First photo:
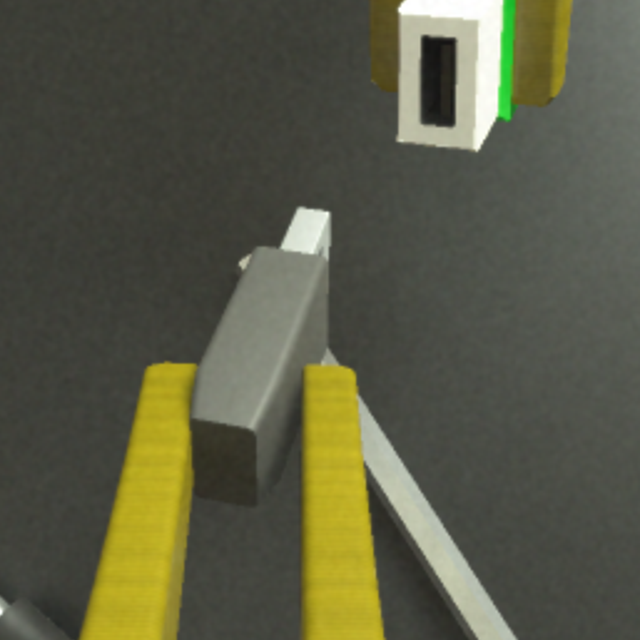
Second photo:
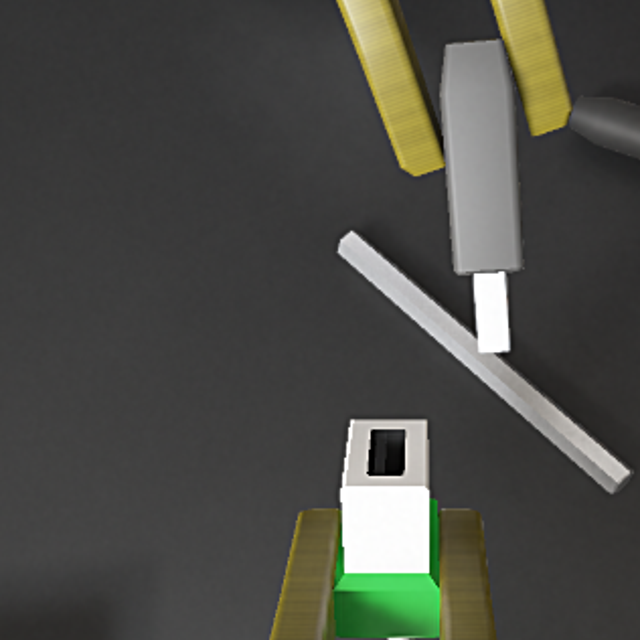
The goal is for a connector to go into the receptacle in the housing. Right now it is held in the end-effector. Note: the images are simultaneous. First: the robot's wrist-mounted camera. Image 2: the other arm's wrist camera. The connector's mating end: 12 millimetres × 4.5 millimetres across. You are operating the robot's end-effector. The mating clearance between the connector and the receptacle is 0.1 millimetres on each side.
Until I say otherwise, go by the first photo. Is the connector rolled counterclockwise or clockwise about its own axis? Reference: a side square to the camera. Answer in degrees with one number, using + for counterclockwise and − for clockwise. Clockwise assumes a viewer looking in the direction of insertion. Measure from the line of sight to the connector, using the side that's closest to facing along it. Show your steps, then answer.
Across its leading end, its midline runs from (297, 242) to (329, 247)
Square to the camera, that would run from (298, 238) to (328, 251)
So it's rolled about 17° counterclockwise
So: 17

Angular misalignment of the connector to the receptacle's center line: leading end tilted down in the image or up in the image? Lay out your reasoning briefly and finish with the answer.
Leading end at (313, 244)
30 mm back along its center line: (253, 390)
If it were straight, that would be at (230, 363)
The difference has a component of 24.4 px down in the image
At about 7.03 px/mm, that's 24.4 / 7.03 = 3.5 mm
Its back end leans asin(3.5 / 30) = 7° that way, so its leading end points up in the image
So: Up

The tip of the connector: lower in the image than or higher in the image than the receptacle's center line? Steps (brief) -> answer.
Leading end at (313, 244), receptacle at (438, 82)
Gap along the axis ≈ 5.8 mm
Pushed straight in, it lands at (327, 225)
Its miss has a component of 159.0 px down in the image
Scale that way ≈ 6.76 px/mm
Offset = 159.0 / 6.76 = 23.5 mm
So: Lower

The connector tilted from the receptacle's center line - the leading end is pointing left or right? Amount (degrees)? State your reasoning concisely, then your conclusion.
Leading end at (313, 244)
30 mm back along its center line: (253, 390)
If it were straight, that would be at (230, 363)
The difference has a component of 22.4 px right
At about 8.11 px/mm, that's 22.4 / 8.11 = 2.8 mm
Its back end leans asin(2.8 / 30) = 5° that way, so its leading end points left
So: Left, 5°

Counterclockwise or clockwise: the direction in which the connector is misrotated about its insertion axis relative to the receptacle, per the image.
clockwise

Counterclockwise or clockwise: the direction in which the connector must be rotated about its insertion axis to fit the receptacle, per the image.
counterclockwise

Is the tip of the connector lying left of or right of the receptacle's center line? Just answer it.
Left

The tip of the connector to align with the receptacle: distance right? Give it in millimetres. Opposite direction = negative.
14.7
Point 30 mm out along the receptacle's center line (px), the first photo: (370, 180)
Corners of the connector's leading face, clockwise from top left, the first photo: (297, 206), (330, 211), (329, 282), (297, 277)
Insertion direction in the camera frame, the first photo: [0.33, -0.45, 0.83]
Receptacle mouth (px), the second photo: (387, 451)
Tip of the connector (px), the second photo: (495, 340)
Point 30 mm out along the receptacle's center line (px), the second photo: (382, 230)
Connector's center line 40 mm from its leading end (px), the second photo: (476, 57)
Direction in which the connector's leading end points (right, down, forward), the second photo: [0.09, 0.93, 0.36]
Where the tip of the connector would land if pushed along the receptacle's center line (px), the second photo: (493, 375)

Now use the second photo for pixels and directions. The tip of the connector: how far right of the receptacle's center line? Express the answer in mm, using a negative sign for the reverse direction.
15.0

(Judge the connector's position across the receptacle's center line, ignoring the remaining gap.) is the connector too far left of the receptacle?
no
